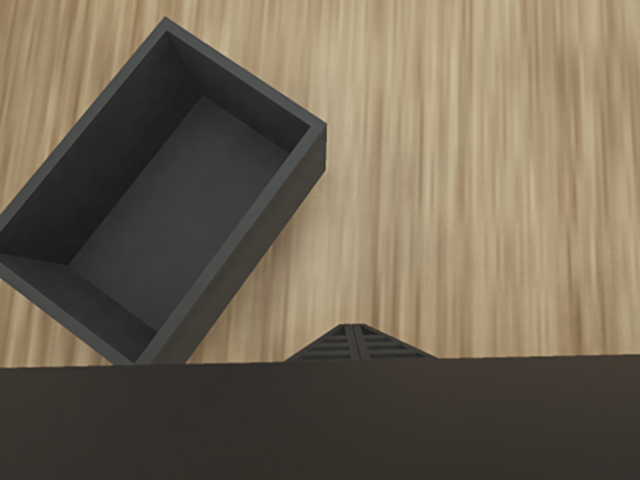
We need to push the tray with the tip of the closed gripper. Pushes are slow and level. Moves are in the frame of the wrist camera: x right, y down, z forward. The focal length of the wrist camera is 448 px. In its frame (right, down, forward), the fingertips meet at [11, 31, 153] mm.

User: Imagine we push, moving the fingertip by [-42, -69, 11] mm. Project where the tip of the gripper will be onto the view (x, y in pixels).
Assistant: [235, 135]

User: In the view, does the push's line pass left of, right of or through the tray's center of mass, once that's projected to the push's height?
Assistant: Right of it

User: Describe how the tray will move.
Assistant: It slides, and turns counterclockwise by about 30° (seen from above).

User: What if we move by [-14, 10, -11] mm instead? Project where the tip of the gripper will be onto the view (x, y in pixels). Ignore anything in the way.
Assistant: [309, 367]

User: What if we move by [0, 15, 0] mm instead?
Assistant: [351, 373]

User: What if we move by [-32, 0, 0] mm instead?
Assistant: [259, 329]

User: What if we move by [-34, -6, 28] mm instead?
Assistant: [263, 300]
